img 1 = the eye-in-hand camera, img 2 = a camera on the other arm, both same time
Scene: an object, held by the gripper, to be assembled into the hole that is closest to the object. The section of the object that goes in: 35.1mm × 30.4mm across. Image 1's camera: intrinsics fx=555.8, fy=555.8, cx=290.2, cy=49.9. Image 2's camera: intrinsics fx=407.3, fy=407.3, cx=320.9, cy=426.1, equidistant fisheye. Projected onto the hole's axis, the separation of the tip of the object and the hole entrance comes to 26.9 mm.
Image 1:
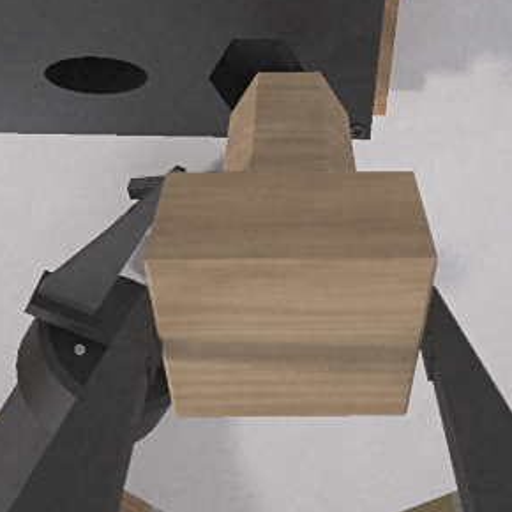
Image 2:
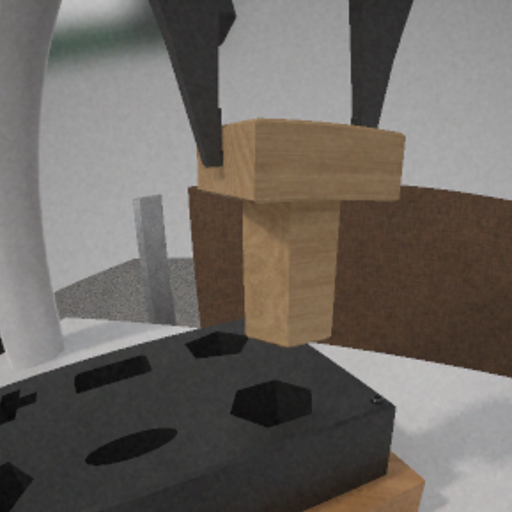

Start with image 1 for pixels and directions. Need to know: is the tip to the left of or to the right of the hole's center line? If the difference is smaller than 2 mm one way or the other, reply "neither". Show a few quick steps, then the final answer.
Tip at (289, 112), hole at (259, 78)
Gap along the axis ≈ 26.9 mm
Pushed straight in, it lands at (289, 69)
Its miss has a component of 29.6 px to the right
Scale that way ≈ 2.89 px/mm
Offset = 29.6 / 2.89 = 10.2 mm
=> right
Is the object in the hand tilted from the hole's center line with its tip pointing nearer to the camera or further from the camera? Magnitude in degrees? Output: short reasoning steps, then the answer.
If it were straight, the object would be seen about 33° from end-on
It's seen about 37° from end-on
Its tail end leans 37 - 33 = 4° further from the camera, so its tip points nearer to the camera
=> 4° nearer
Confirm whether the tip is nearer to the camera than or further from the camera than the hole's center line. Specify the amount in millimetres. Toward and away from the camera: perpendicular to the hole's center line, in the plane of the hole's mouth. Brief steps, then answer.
Image 1: tip at (289, 112), hole at (259, 78)
Image 2: tip at (288, 328), hole at (272, 401)
Let g be the gap along the axis, d the offset away from image 1's camera, and s the offset to the right in image 1
s ≈ 10.3 mm
In image 1 it looks 9.1 mm out along the axis: 0.5 g + 0.87 d - 0.05 s = 9.1
In image 2 it looks 27.1 mm out along the axis: 0.85 g - 0.49 d + 0.2 s = 27.1
Solving: g = 26.9 mm, d = -4.4 mm
=> 4.4 mm nearer
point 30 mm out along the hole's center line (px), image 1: (254, 128)
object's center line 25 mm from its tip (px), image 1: (289, 169)
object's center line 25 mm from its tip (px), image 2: (290, 264)
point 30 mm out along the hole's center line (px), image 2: (267, 329)
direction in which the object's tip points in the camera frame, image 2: [-0.05, 0.78, 0.62]
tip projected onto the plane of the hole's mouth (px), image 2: (290, 390)
